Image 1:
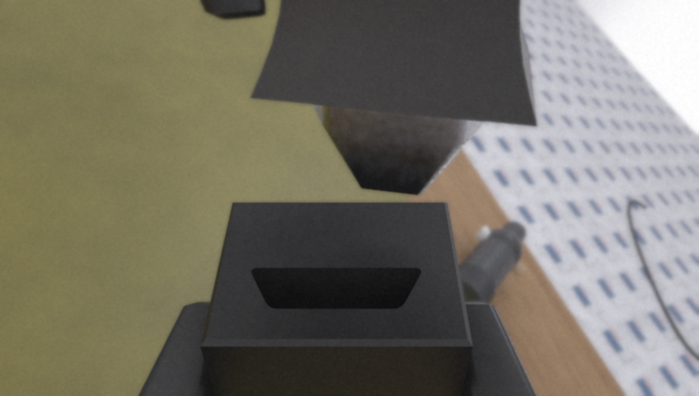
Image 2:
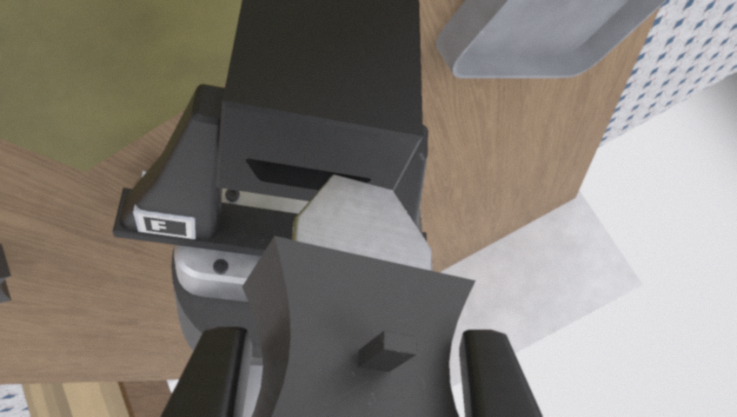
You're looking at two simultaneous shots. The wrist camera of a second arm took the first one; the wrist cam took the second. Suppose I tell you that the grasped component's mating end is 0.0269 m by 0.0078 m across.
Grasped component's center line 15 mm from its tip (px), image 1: (396, 105)
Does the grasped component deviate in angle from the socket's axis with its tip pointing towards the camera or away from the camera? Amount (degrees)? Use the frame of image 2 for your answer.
1° away
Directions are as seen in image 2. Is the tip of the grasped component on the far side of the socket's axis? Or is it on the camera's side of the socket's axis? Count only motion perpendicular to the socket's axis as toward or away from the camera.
Camera's side
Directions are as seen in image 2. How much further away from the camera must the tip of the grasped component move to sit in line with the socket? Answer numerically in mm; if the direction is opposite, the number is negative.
12.0
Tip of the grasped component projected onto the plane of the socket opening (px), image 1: (388, 225)
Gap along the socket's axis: 9.3 mm
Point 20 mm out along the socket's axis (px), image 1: (332, 192)
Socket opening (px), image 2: (307, 178)
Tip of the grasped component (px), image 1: (391, 184)
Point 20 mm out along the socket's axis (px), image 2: (299, 261)
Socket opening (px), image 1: (335, 287)
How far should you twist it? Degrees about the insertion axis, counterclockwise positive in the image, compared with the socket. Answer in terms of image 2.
+10
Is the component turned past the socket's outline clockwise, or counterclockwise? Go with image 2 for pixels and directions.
clockwise
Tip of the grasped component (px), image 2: (359, 187)
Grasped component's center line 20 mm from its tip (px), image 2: (357, 281)
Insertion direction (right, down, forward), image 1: [0.00, 0.74, 0.68]
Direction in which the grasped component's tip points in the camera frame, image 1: [-0.01, 0.75, 0.66]
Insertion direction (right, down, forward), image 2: [0.02, -0.85, 0.52]
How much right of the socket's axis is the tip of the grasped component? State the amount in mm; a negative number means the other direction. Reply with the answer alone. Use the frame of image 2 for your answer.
10.9
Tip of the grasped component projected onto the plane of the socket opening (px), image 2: (361, 149)
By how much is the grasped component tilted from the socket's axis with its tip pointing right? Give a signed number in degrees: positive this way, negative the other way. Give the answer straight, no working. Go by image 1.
0
